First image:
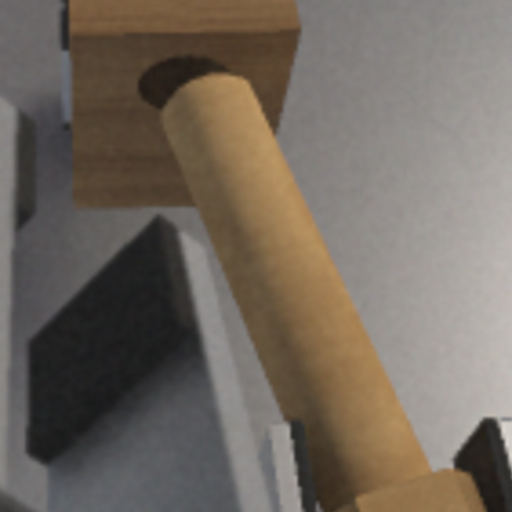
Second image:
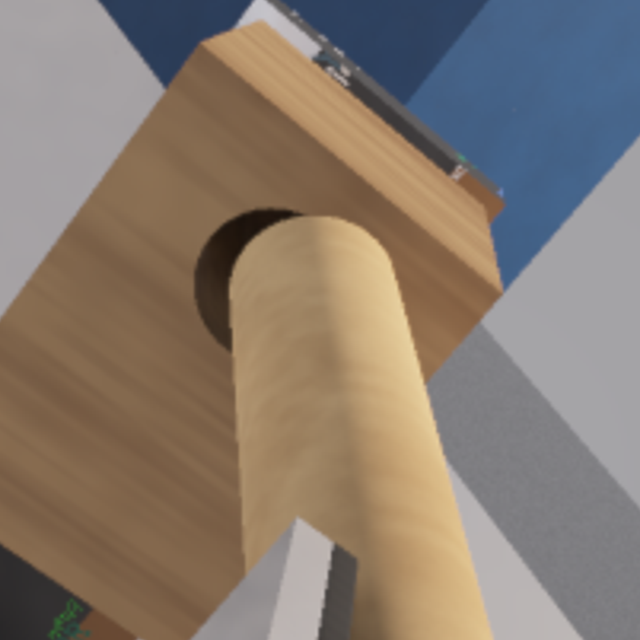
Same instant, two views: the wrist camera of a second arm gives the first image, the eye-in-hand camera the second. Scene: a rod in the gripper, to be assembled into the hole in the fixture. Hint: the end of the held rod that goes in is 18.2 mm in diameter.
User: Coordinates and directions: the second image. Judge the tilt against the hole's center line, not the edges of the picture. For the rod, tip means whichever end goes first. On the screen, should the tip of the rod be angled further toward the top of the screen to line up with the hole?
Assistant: No
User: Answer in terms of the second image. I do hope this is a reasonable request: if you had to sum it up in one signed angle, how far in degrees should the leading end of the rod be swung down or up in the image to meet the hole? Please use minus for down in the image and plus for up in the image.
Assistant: -15°
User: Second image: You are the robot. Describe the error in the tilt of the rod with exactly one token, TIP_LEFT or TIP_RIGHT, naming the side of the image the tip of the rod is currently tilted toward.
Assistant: TIP_LEFT
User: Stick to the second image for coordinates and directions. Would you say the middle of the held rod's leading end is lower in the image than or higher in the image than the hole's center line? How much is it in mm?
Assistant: Higher, 2.2 mm
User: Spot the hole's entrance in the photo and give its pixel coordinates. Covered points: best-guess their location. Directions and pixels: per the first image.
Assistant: [184, 84]
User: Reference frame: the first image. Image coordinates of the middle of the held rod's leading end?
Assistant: [201, 95]
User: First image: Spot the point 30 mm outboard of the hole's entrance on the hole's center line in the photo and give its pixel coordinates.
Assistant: [199, 216]
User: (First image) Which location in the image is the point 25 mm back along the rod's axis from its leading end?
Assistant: [252, 210]
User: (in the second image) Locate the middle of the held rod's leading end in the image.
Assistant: [312, 283]
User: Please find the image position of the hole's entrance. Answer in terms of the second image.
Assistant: [275, 289]
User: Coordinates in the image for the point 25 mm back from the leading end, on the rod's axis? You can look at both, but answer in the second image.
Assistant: [331, 406]
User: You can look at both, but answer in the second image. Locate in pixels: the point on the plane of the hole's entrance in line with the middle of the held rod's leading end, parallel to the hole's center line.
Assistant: [316, 271]
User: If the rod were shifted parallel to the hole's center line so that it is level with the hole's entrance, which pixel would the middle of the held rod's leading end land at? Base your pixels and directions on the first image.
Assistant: [198, 69]
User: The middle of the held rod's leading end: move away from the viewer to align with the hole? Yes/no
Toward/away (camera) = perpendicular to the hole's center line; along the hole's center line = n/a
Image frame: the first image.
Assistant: Yes
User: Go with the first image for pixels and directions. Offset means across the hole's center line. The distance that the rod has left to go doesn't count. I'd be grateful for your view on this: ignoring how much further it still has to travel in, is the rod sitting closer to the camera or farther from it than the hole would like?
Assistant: closer
